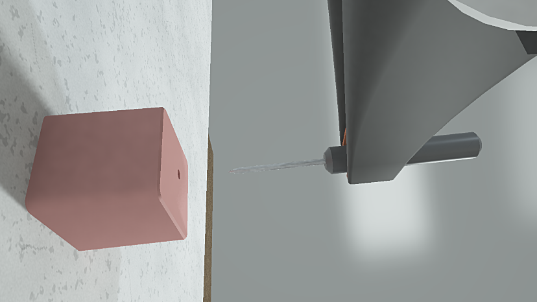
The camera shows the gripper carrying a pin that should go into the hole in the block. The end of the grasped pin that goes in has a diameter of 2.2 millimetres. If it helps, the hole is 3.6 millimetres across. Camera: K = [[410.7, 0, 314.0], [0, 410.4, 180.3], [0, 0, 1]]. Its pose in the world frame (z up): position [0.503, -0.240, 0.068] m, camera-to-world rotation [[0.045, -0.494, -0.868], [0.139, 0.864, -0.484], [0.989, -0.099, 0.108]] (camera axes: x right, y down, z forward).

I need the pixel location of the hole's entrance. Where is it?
[178, 174]
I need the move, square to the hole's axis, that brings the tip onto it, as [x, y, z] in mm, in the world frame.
[1.9, 0.2, 0.0]
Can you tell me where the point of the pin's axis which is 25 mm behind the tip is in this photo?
[296, 164]
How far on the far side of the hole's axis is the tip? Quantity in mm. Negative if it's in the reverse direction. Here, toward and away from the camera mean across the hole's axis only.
1.7
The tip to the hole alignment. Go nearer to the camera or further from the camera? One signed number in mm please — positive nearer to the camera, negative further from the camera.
1.7
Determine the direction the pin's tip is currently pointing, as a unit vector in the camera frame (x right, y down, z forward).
[-0.99, 0.11, -0.12]
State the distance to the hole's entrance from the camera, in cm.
15.3 cm
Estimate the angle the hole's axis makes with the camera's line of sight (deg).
78
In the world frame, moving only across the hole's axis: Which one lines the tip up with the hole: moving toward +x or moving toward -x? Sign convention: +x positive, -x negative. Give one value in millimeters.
1.9
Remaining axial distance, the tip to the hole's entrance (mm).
17.1 mm
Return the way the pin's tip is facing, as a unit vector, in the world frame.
[0.00, 0.02, -1.00]
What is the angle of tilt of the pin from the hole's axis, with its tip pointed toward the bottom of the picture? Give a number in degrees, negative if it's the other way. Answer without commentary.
1
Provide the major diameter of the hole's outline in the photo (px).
10
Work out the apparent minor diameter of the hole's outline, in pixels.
2
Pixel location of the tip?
[228, 171]
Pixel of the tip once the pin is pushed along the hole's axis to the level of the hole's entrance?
[180, 176]
